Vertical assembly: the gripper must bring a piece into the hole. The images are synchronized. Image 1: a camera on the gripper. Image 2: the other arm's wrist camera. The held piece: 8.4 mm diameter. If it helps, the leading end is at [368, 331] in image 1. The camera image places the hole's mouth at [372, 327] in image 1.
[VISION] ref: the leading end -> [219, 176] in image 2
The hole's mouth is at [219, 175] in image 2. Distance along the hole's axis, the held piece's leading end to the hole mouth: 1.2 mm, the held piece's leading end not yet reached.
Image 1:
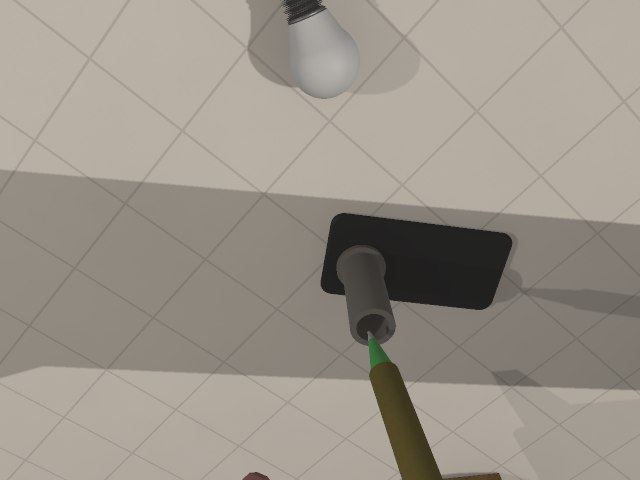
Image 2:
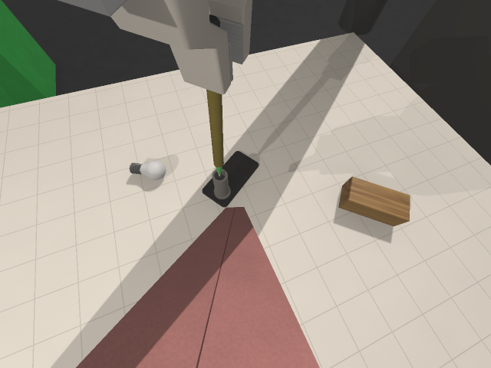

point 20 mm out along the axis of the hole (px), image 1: [381, 371]
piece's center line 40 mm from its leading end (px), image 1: [404, 430]
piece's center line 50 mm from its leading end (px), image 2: [217, 137]
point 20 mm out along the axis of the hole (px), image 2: [218, 164]
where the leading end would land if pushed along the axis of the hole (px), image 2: [219, 176]
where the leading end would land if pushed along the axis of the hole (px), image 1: [368, 329]
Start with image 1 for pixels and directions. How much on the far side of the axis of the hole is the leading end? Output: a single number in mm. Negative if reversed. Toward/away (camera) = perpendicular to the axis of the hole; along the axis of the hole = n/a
0.3
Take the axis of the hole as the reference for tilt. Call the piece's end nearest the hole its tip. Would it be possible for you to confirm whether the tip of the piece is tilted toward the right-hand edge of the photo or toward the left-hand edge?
It is tilted toward the left-hand edge.
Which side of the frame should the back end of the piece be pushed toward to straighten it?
Left
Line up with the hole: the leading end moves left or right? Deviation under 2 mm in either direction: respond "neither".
neither
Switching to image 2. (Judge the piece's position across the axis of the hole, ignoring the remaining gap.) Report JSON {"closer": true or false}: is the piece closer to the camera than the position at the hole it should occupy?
{"closer": true}
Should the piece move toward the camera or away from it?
away
